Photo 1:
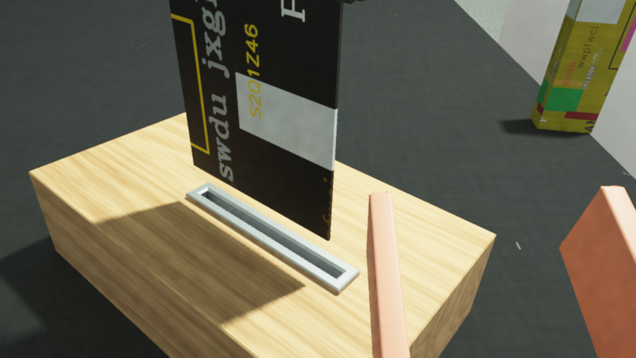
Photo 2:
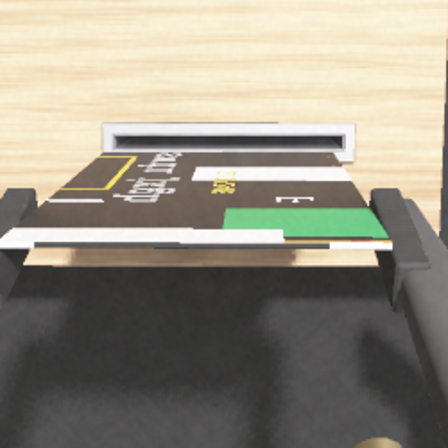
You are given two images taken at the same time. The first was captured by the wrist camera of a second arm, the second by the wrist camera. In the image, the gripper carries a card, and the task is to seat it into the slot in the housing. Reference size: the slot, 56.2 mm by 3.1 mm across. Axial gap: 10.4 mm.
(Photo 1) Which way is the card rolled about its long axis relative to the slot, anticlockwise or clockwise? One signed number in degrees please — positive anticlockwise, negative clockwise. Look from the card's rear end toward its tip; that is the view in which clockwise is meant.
0
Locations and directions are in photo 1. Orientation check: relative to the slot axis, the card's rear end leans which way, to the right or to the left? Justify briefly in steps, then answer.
Tip at (255, 199)
50 mm back along its center line: (243, 22)
If it were straight, that would be at (250, 22)
The difference has a component of 6.2 px to the left
At about 4.46 px/mm, that's 6.2 / 4.46 = 1.4 mm
Its rear end leans asin(1.4 / 50) = 2° that way, so its tip points to the right
Answer: left
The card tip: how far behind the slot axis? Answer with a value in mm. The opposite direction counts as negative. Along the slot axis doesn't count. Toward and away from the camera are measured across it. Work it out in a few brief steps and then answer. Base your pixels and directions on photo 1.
Tip at (255, 199), slot at (264, 228)
Gap along the axis ≈ 10.4 mm
Pushed straight in, it lands at (255, 227)
Its miss has a component of 1.0 px away from the viewer
Scale that way ≈ 2.15 px/mm
Offset = 1.0 / 2.15 = 0.5 mm
Answer: +0.5
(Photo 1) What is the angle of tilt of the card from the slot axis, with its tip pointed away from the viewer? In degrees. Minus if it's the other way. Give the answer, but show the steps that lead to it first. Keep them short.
If it were straight, the card would be seen about 54° from end-on
It's seen about 53° from end-on
Its rear end leans 54 - 53 = 1° toward the viewer, so its tip points away from the viewer
Answer: +1
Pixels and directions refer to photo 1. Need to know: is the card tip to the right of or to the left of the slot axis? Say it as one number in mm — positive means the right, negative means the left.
-2.7
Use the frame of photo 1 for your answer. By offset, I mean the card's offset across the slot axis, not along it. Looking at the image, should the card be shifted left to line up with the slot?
No
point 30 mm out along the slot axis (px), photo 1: (263, 140)
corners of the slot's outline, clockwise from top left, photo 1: (199, 192), (207, 188), (343, 270), (336, 277)
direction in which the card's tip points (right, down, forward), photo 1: [-0.03, 0.82, 0.57]
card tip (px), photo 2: (218, 154)
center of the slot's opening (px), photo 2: (228, 142)
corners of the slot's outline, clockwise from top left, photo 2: (114, 136), (342, 136), (342, 149), (114, 148)
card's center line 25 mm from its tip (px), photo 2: (213, 171)
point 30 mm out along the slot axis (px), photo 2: (226, 157)
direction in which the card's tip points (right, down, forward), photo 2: [0.01, -0.20, 0.98]
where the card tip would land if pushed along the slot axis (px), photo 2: (219, 149)
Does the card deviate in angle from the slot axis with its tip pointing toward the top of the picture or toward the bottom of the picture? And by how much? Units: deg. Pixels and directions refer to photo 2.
2° up
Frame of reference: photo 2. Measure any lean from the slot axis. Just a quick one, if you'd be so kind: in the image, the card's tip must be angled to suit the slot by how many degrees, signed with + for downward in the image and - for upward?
+2°
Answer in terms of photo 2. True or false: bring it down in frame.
False
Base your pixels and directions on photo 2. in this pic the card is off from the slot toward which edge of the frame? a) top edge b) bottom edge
b
